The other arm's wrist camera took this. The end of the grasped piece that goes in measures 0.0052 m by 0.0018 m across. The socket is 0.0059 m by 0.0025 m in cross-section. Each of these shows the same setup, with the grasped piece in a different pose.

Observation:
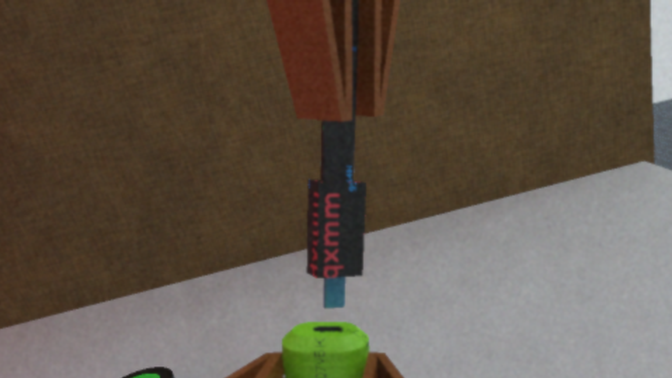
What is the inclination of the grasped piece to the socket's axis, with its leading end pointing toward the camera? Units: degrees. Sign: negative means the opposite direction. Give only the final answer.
6

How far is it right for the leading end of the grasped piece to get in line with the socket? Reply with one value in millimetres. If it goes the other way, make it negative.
-1.6

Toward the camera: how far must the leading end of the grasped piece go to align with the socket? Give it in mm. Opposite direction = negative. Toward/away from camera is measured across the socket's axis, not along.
11.2
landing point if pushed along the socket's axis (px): [334, 309]

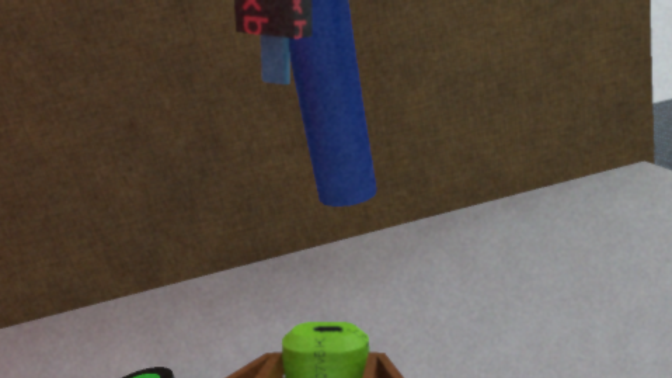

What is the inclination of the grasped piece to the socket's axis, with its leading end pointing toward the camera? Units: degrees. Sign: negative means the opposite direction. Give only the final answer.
-6

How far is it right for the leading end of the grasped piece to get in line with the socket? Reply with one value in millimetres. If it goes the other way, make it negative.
6.7

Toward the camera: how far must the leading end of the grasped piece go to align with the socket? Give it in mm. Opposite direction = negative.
-6.3
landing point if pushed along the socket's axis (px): [296, 342]

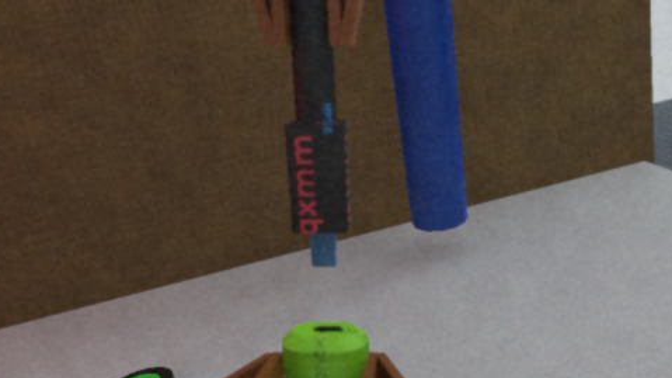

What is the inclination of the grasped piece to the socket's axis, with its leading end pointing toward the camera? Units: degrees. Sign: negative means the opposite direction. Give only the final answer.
0

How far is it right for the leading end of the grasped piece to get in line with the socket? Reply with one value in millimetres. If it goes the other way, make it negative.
0.0

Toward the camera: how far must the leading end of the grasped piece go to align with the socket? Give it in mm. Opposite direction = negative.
0.0
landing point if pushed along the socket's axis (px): [327, 328]

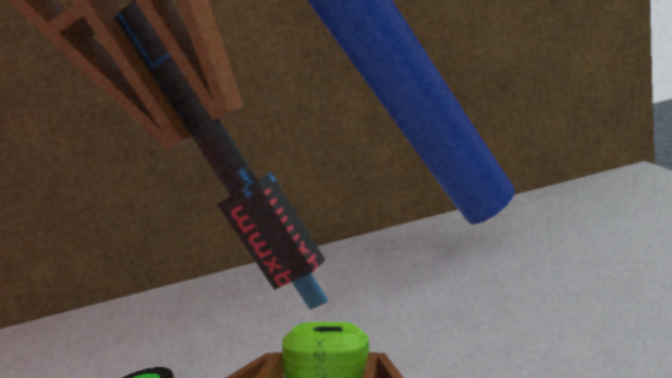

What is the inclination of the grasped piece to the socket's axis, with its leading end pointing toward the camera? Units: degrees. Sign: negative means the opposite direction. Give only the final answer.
6

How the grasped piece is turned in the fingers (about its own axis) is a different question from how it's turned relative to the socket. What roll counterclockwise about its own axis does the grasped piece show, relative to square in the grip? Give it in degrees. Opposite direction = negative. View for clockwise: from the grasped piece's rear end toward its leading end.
-19

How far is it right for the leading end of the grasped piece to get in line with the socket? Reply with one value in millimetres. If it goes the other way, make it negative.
1.6

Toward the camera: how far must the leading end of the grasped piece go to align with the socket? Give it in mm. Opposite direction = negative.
1.5
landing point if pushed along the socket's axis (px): [320, 326]

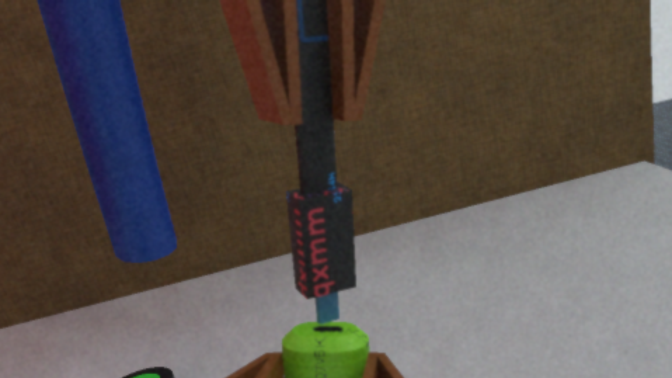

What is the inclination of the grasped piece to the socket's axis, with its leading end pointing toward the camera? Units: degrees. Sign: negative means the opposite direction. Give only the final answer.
-6

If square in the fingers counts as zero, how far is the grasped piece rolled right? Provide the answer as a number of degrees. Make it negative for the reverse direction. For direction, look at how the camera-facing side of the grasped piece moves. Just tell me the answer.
0

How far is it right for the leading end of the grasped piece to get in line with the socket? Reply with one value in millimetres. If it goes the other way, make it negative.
-0.2

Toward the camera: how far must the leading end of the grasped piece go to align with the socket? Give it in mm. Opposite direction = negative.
-0.1
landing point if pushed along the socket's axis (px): [328, 329]
